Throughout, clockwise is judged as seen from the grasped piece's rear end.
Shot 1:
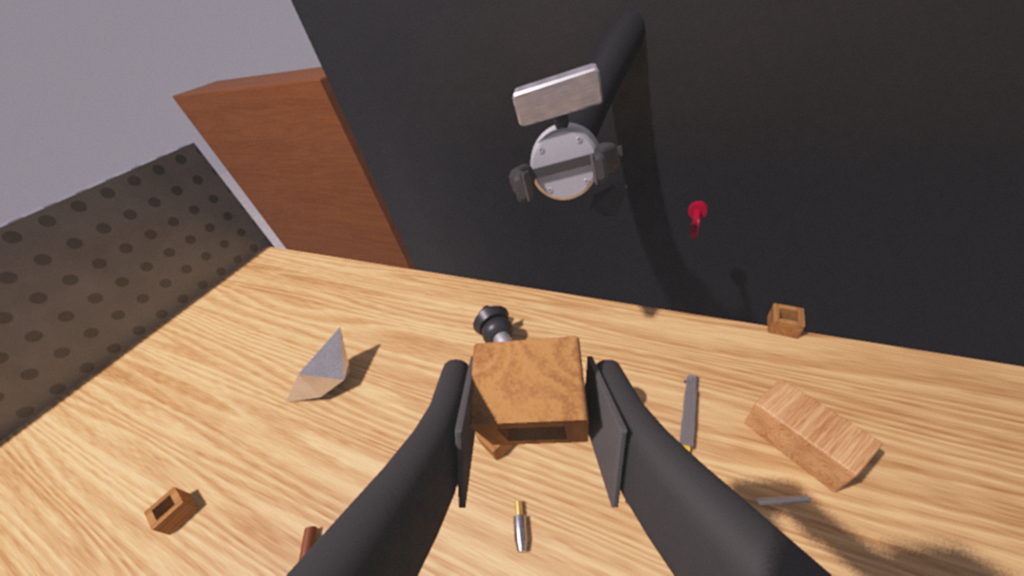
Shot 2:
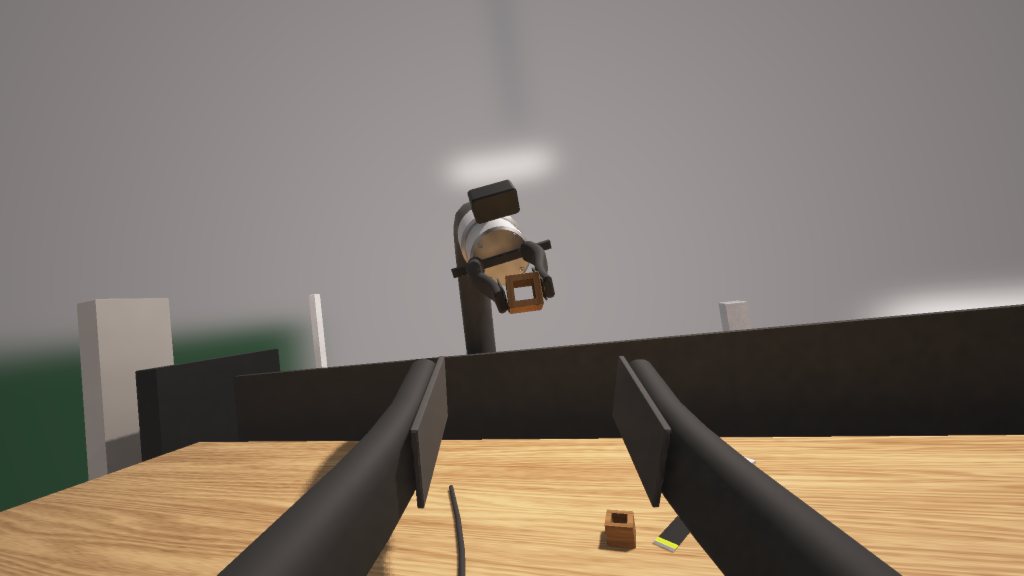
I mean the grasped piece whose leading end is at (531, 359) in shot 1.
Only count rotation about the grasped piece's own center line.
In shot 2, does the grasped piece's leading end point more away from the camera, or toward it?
Toward

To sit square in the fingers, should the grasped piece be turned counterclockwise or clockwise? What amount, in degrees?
Clockwise, 11°

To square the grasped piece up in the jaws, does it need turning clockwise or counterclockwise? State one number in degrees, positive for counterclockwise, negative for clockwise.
-11
